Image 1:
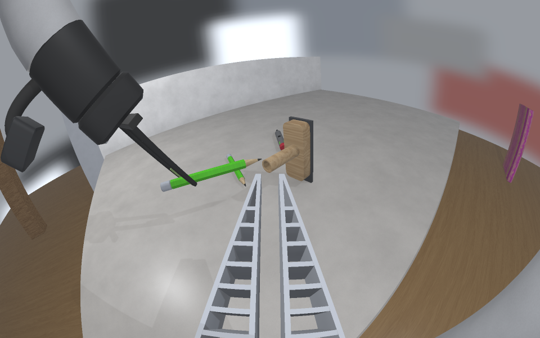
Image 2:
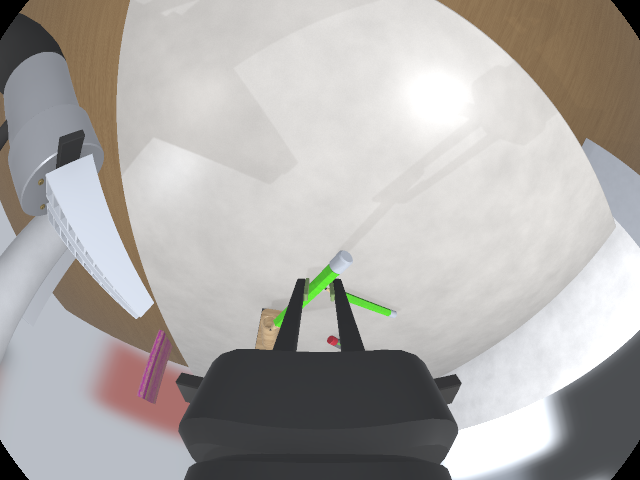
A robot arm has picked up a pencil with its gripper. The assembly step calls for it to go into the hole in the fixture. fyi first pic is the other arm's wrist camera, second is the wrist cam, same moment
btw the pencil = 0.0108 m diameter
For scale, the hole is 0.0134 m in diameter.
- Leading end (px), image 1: (261,158)
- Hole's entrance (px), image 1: (266,166)
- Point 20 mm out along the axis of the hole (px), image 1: (255,173)
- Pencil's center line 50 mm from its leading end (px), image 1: (221,170)
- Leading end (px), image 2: (269,330)
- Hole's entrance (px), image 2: (269,321)
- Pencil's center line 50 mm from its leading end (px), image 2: (292,309)
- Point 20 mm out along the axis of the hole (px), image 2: (270,312)
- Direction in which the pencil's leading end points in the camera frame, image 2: [-0.52, 0.63, 0.58]
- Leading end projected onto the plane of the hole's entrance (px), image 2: (269,332)
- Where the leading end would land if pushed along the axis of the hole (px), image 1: (264,157)
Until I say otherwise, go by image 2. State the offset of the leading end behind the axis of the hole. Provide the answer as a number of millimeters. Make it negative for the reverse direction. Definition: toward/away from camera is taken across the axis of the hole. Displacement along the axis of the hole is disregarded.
-13
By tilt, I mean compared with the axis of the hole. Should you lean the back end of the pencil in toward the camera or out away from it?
away
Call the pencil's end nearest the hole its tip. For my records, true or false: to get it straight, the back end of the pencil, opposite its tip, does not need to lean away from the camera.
False
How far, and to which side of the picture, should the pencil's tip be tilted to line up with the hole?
21° to the right
